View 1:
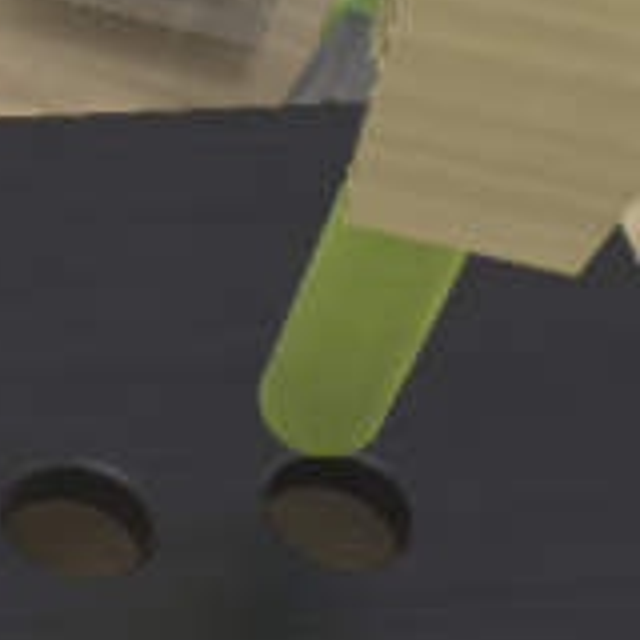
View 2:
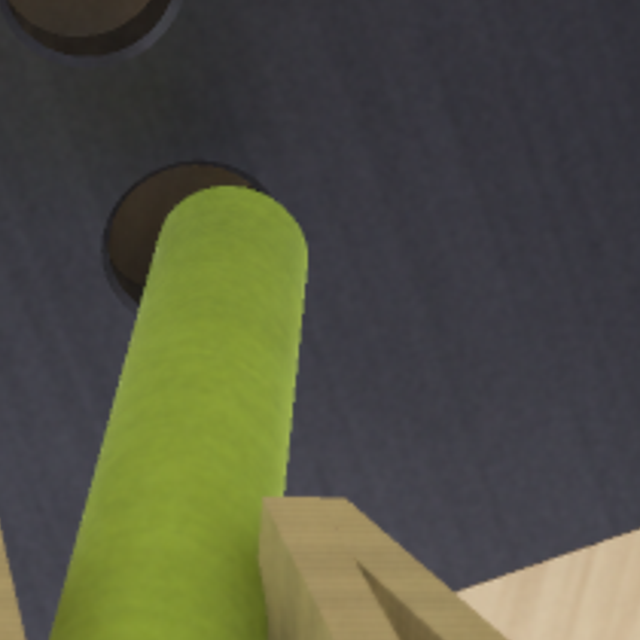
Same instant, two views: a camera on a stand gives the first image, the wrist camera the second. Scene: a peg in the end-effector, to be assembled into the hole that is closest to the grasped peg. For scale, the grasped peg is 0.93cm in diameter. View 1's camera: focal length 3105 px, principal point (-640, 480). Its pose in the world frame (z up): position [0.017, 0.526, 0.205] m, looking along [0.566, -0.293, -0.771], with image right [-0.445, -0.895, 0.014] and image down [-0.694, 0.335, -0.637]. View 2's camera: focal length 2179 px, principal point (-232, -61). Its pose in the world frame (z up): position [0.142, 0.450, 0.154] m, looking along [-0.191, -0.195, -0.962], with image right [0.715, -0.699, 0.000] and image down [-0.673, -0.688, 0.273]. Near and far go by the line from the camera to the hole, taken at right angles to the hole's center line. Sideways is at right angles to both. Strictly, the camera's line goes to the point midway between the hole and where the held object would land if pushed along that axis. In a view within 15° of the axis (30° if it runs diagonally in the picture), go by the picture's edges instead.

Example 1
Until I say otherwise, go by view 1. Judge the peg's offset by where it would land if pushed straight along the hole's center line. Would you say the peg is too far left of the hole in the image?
Yes
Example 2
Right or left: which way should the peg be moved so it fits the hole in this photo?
right
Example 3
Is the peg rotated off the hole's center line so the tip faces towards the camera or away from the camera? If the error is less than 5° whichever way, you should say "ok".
away
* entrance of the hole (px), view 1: (340, 505)
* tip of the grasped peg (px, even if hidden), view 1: (318, 408)
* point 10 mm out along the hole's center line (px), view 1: (374, 422)
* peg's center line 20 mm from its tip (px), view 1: (375, 284)
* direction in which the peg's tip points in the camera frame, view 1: [0.08, 0.42, 0.91]
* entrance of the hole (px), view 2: (194, 247)
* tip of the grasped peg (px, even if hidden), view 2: (233, 247)
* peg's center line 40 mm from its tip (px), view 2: (171, 579)
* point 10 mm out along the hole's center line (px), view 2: (223, 310)
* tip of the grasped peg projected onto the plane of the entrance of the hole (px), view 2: (204, 190)
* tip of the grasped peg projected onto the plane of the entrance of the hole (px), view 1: (287, 487)
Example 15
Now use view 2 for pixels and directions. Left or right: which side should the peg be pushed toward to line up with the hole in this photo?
left
